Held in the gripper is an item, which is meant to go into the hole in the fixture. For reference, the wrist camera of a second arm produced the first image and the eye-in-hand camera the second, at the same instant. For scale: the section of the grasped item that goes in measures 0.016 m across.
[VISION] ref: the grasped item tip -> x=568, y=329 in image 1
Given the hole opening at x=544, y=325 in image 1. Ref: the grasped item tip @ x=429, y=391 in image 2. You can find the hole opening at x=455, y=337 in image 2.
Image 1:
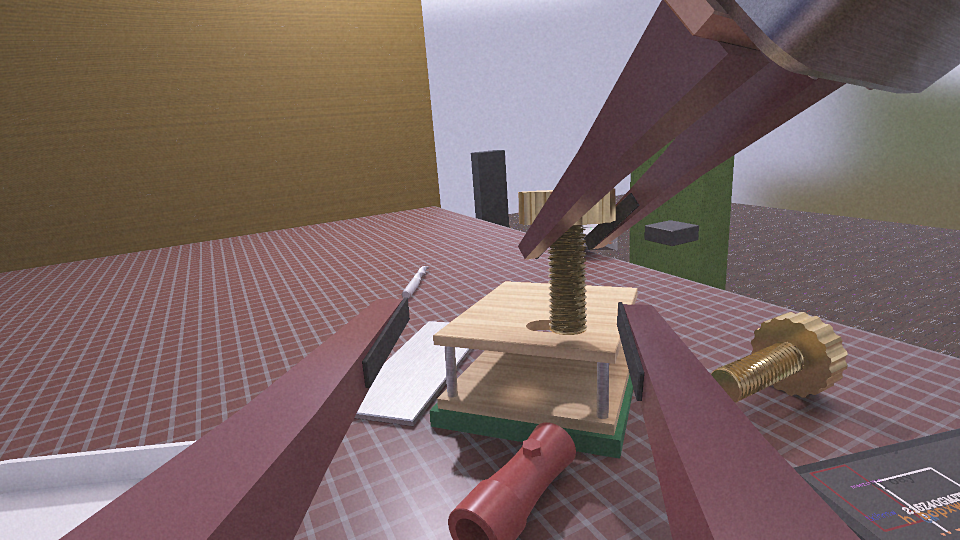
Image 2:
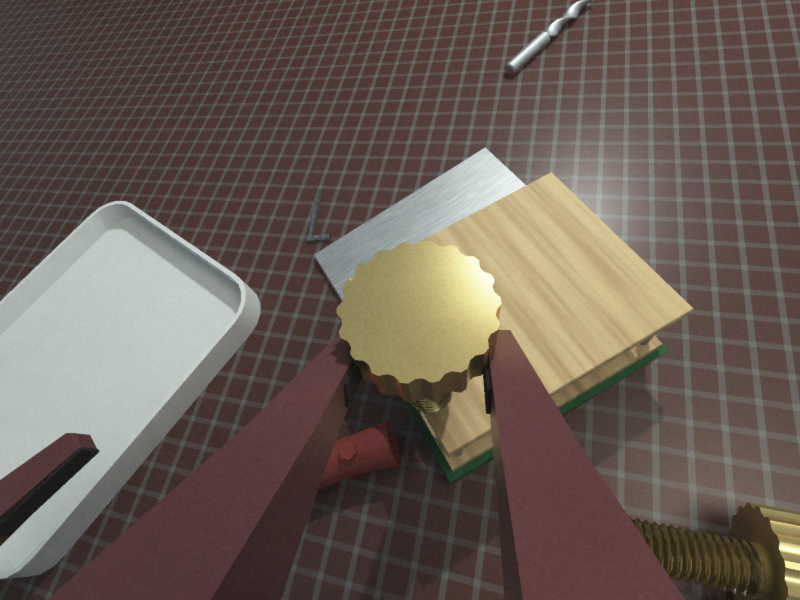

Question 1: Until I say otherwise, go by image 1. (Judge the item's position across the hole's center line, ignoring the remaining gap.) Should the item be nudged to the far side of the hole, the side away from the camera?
Yes
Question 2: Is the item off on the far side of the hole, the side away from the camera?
No
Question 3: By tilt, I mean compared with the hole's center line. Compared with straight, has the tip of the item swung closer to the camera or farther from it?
closer
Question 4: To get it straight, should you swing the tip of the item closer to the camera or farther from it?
farther
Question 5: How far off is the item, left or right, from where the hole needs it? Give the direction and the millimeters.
10 mm right
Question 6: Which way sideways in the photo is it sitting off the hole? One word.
right
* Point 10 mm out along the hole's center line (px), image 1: x=544, y=305
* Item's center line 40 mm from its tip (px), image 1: x=566, y=234
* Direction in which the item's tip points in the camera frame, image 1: [0.04, 0.99, 0.17]
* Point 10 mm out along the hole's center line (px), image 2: x=454, y=325
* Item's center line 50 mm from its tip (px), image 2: x=419, y=321
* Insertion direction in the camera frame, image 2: [0.14, 0.48, 0.87]
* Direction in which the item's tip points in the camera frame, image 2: [0.11, 0.52, 0.85]
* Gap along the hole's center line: 6 mm
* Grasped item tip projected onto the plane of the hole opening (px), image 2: x=431, y=396
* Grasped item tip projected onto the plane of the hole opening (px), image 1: x=568, y=342
